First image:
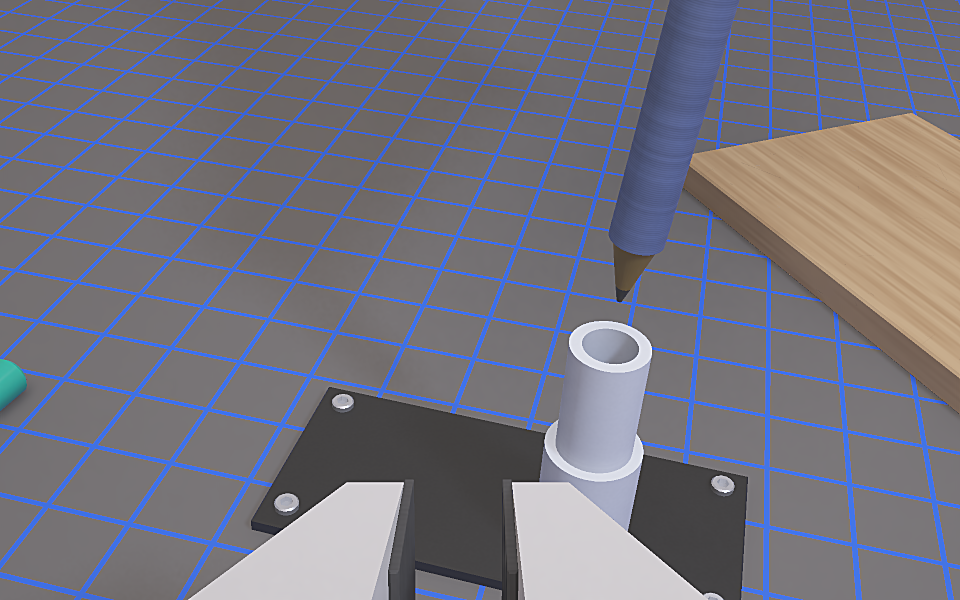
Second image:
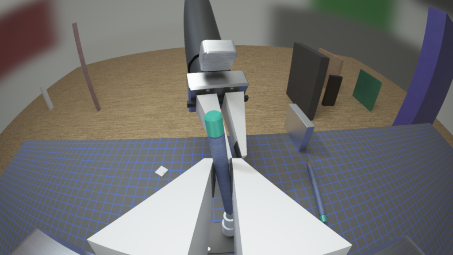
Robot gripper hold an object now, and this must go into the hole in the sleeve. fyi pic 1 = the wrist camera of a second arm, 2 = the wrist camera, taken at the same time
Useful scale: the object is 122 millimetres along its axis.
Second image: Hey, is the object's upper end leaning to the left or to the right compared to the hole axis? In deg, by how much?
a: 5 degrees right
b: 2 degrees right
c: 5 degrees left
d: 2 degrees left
c
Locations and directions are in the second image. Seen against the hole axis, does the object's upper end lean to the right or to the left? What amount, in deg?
5 degrees left
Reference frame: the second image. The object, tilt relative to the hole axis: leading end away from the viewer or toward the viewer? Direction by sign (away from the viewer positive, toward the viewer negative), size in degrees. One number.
1
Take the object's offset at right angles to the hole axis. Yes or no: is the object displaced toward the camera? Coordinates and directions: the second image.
Yes
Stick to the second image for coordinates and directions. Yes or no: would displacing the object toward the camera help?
No
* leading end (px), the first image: (619, 300)
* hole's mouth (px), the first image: (610, 346)
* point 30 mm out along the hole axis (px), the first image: (635, 194)
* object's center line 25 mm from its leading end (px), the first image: (655, 173)
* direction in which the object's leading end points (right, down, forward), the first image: [-0.15, 0.80, 0.59]
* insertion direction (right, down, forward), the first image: [-0.06, 0.81, 0.58]
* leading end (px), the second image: (230, 214)
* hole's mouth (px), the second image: (230, 215)
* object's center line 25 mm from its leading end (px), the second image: (228, 204)
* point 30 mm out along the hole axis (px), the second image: (230, 202)
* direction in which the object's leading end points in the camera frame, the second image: [0.09, 0.78, 0.62]
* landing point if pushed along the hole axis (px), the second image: (230, 217)
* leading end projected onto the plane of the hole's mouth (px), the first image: (613, 336)
